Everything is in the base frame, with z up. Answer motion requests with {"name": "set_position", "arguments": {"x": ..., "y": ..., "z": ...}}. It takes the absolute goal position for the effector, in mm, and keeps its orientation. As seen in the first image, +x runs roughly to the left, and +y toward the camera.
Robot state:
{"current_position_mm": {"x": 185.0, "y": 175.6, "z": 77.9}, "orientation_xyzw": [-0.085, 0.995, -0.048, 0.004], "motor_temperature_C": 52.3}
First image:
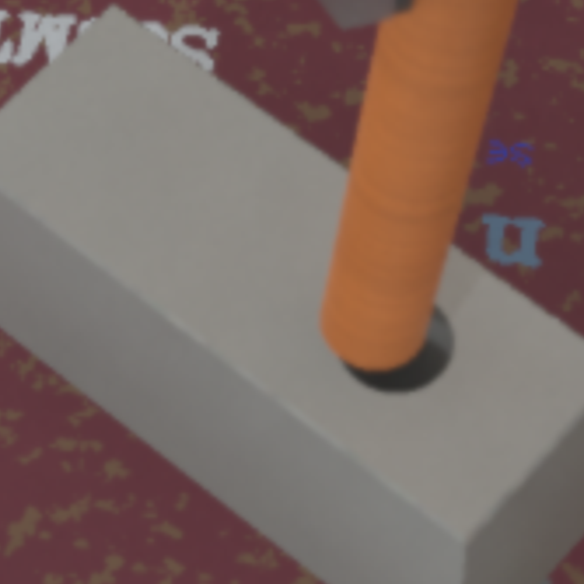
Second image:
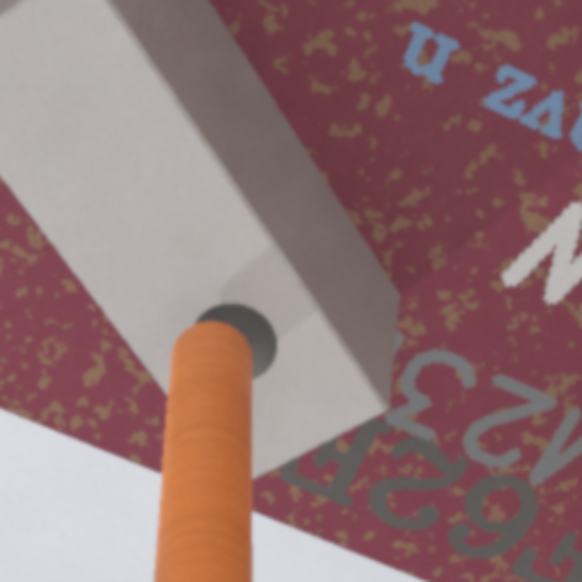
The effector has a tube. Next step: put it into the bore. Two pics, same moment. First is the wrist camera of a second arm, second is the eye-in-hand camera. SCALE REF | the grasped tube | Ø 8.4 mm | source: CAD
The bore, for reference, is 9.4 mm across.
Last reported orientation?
[-0.085, 0.995, -0.048, 0.004]
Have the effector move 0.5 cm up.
{"name": "set_position", "arguments": {"x": 185.0, "y": 175.6, "z": 82.9}}
